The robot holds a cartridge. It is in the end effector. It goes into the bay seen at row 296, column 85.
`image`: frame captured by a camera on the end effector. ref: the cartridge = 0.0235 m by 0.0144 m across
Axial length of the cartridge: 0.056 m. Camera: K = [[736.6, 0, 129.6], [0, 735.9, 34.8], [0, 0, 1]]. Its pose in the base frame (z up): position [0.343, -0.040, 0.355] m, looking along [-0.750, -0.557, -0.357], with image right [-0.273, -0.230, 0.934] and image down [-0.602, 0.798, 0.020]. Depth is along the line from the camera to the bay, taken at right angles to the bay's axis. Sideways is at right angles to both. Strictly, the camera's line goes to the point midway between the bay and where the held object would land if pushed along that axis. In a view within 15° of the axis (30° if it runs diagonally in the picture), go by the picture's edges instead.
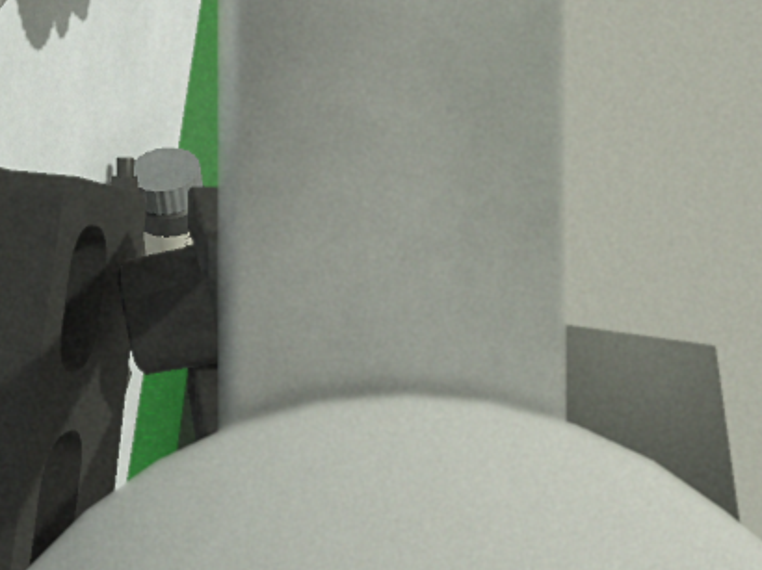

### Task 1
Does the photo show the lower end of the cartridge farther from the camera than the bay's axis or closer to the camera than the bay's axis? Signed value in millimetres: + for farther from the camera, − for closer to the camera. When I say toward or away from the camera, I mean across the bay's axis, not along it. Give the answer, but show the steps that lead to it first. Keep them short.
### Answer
Tip at [133, 316], bay at [85, 296]
Gap along the axis ≈ 5.8 mm
Pushed straight in, it lands at [109, 311]
Its miss has a component of 26.2 px farther from the camera
Scale that way ≈ 1.74 px/mm
Offset = 26.2 / 1.74 = 15.1 mm
Answer: 15.1
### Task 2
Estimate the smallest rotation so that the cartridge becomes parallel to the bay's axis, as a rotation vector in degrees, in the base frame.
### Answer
[-17, -6, 0]
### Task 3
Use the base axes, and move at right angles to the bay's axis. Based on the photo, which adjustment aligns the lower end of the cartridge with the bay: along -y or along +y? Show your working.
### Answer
Move down in the image ≈ -2.3 mm, along [-0.26, 0.97, 0.00]
Move farther from the camera ≈ -15.0 mm, along [-0.97, -0.26, 0.00]
y: -2.3 × 0.97 + -15.0 × -0.26 = 1.7 mm
Answer: +y
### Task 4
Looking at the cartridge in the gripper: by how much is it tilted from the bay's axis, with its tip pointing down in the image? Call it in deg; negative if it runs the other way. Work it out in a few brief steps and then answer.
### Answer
Tip at [133, 316]
10 mm back along its center line: [177, 307]
If it were straight, that would be at [178, 323]
The difference has a component of 15.6 px up in the image
At about 5.03 px/mm, that's 15.6 / 5.03 = 3.1 mm
Its back end leans asin(3.1 / 10) = 18° that way, so its tip points down in the image
Answer: 18
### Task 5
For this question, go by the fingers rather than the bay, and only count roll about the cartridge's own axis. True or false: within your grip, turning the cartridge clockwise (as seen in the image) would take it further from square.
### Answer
True
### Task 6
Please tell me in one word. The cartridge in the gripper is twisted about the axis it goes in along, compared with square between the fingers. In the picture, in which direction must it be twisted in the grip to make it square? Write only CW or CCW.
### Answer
CCW
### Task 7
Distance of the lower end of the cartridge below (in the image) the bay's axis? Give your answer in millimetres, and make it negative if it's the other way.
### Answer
2.3
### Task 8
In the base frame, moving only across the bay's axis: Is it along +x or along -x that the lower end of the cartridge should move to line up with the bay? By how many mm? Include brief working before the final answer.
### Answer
Move down in the image ≈ -2.3 mm, along [-0.26, 0.97, 0.00]
Move farther from the camera ≈ -15.0 mm, along [-0.97, -0.26, 0.00]
x: -2.3 × -0.26 + -15.0 × -0.97 = 15.1 mm
Answer: +x, 15.1 mm
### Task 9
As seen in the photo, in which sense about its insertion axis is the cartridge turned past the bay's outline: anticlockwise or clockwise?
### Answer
anticlockwise
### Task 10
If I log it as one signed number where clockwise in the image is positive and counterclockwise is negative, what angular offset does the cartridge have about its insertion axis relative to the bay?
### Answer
-6°
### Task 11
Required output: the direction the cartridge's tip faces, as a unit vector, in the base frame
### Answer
[-0.10, 0.29, -0.95]
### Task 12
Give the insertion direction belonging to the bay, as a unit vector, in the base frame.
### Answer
[0.00, 0.00, -1.00]
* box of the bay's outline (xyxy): [60, 225, 106, 371]
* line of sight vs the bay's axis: 68 degrees
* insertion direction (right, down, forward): [-0.93, -0.02, 0.36]
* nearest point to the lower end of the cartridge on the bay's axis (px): [111, 300]
